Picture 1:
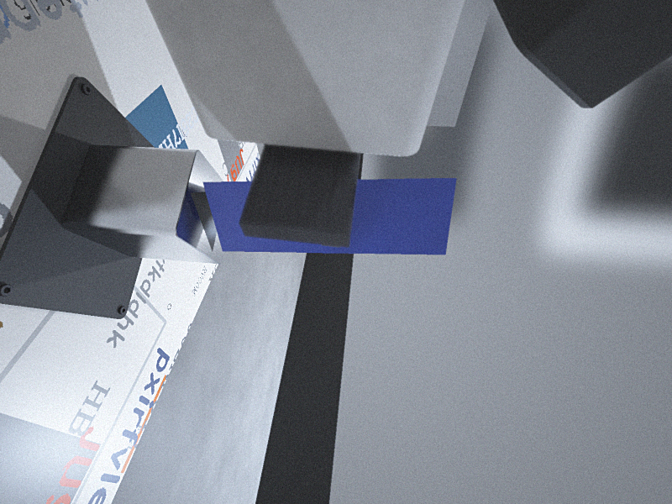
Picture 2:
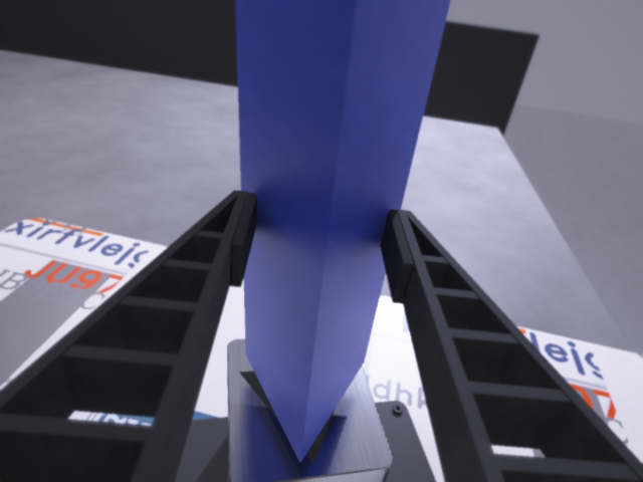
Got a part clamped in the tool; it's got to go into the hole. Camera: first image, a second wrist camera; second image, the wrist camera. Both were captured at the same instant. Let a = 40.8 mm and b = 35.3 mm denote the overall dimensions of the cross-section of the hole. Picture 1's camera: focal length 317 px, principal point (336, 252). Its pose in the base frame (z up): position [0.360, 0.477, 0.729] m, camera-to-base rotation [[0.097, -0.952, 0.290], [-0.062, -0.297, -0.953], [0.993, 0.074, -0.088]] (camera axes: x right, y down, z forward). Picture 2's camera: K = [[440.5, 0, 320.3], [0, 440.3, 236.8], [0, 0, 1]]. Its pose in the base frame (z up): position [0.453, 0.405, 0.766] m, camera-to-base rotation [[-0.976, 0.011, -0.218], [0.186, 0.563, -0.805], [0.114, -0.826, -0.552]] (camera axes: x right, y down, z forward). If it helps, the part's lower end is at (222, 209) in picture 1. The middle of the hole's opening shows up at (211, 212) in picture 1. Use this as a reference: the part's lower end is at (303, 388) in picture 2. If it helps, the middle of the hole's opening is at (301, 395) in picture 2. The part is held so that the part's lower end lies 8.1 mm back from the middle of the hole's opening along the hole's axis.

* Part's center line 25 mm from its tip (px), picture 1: (265, 209)
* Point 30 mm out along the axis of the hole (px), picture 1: (262, 215)
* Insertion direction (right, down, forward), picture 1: [-0.99, -0.07, 0.09]
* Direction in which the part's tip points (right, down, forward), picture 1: [-0.99, -0.02, 0.14]
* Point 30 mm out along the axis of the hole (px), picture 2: (311, 332)
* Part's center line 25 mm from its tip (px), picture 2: (309, 337)
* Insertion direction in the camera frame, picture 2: [-0.11, 0.83, 0.55]
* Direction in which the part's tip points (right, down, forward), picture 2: [-0.09, 0.79, 0.61]
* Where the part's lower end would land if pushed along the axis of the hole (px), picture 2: (301, 404)
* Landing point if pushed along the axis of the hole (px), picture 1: (208, 208)
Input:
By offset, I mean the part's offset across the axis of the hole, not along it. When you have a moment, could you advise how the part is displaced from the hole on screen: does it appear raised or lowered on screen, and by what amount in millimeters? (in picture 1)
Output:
Raised, 1.9 mm
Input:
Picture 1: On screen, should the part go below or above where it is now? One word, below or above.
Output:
below
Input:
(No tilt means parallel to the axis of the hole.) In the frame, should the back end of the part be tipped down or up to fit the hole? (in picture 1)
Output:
down
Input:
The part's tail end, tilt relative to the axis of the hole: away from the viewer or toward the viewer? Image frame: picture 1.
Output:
Toward
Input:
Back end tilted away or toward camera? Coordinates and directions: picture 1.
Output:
toward
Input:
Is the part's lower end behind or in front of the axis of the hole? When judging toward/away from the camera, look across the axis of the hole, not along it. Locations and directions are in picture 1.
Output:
In front
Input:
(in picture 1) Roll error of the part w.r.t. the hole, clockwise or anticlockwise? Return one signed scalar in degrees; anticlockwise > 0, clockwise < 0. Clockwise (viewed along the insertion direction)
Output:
-11.1
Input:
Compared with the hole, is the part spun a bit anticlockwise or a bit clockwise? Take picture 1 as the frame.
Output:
clockwise
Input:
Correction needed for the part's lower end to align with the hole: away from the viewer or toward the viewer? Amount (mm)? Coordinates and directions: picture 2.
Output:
Away, 3.4 mm
